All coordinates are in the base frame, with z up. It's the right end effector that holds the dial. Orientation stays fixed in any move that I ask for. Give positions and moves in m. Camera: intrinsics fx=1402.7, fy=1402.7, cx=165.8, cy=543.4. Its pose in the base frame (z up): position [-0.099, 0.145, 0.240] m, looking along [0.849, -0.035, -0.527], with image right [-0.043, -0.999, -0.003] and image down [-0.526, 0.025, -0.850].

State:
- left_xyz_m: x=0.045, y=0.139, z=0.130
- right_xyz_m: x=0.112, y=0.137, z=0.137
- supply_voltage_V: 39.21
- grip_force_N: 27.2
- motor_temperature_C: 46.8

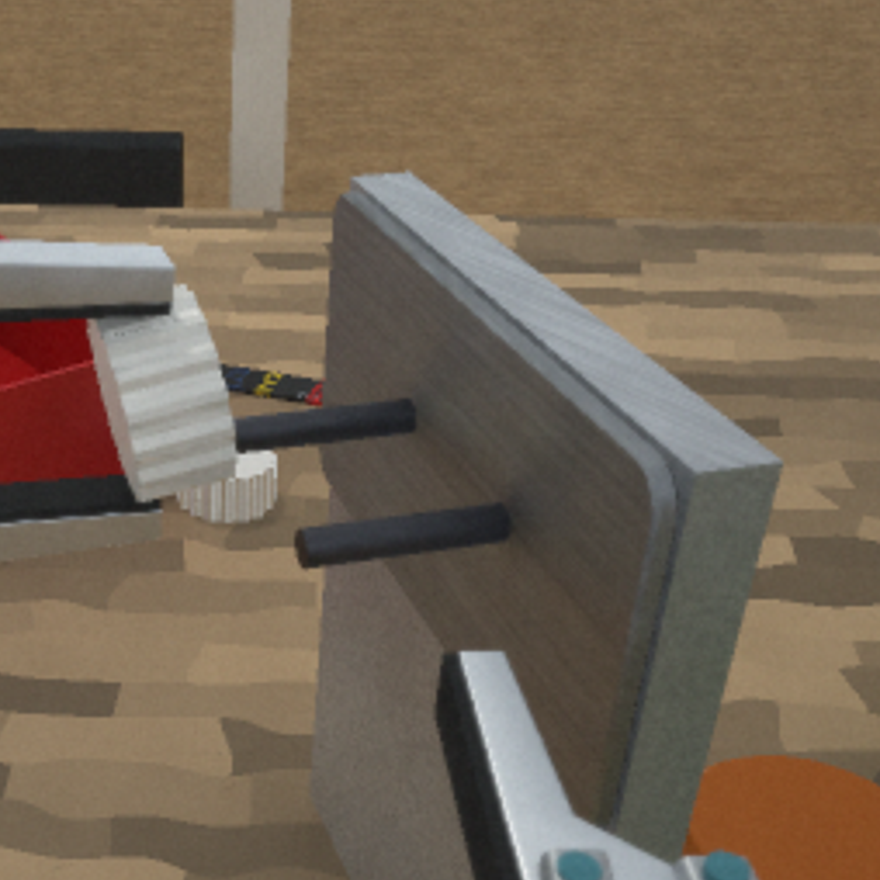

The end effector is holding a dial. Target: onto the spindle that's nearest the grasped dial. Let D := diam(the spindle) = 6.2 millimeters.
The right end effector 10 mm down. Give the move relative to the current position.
x=0.000, y=0.000, z=-0.010
